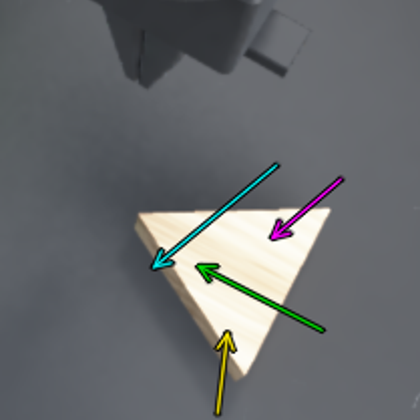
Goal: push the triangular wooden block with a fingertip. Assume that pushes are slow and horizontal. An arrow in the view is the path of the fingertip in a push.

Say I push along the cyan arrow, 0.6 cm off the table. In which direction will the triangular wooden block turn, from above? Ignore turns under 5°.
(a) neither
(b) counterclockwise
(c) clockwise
b
